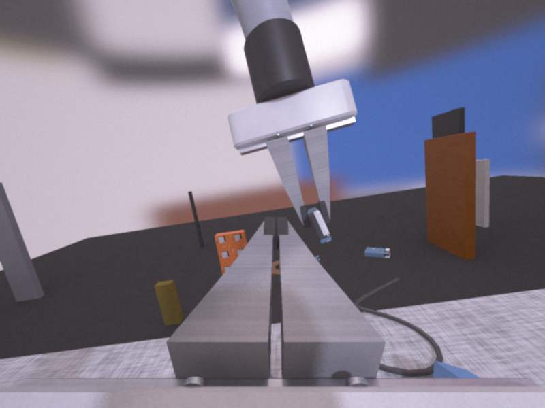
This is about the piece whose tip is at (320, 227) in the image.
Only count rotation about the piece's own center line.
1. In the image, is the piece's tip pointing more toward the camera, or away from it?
Toward
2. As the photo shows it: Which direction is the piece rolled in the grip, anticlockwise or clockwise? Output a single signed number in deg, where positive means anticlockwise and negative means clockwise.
10
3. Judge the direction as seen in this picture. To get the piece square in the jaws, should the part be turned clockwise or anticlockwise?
Clockwise
